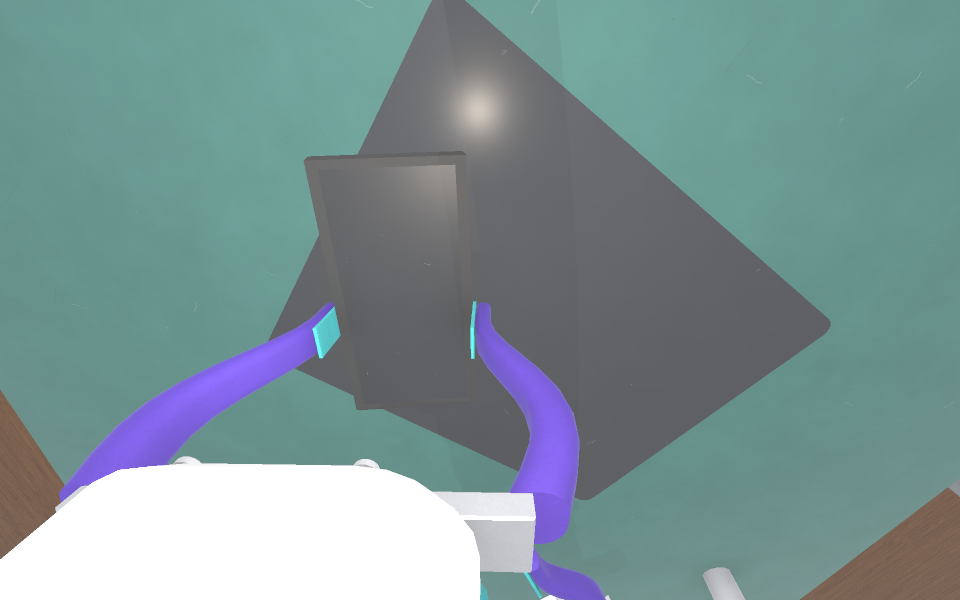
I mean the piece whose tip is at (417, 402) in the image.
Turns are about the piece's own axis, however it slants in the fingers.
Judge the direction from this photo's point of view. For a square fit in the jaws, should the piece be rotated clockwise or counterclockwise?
clockwise
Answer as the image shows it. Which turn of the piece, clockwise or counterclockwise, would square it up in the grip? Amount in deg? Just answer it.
clockwise, 5 degrees
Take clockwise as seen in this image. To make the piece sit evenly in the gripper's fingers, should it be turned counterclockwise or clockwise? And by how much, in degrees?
clockwise, 5 degrees
